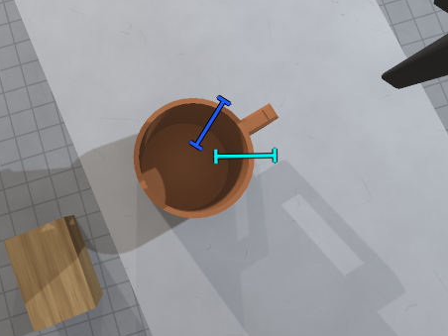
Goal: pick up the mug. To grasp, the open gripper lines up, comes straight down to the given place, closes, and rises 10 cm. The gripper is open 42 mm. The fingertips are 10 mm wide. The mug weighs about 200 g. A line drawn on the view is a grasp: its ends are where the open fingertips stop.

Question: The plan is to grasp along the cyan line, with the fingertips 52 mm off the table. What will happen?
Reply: It's held firmly, and lifts cleanly.
